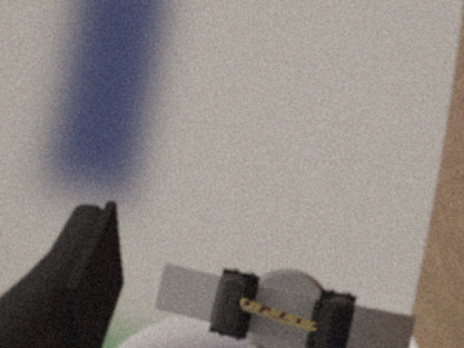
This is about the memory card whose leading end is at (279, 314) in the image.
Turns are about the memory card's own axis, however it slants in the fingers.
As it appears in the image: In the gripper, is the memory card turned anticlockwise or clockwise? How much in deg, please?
Clockwise, 6°

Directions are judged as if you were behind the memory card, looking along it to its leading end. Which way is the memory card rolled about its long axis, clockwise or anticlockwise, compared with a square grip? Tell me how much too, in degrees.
Anticlockwise, 6°

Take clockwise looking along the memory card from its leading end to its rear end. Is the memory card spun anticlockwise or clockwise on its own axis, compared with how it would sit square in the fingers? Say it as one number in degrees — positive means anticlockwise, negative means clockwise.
-6
